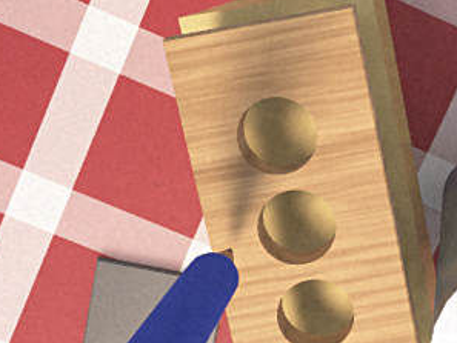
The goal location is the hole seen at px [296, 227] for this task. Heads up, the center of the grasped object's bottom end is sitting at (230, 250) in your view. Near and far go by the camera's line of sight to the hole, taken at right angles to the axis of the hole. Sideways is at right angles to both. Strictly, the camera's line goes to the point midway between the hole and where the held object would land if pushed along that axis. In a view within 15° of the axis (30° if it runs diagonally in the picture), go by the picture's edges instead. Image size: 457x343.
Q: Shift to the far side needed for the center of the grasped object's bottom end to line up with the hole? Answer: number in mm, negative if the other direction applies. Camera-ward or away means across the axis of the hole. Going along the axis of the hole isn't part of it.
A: -10
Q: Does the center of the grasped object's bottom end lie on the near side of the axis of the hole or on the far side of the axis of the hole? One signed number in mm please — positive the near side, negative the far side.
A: -10
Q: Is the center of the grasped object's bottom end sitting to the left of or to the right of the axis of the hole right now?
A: left
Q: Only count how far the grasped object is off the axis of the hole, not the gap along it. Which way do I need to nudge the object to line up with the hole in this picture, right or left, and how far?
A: Right, 10 mm
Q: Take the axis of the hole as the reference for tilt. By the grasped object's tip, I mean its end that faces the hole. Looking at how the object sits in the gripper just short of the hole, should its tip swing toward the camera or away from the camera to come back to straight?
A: Its tip should swing 3° toward the camera.
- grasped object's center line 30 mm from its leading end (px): (191, 309)
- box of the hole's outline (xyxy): [257, 189, 336, 264]
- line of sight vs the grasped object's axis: 22°
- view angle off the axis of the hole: 22°
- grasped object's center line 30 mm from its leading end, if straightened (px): (190, 317)
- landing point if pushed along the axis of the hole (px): (232, 247)
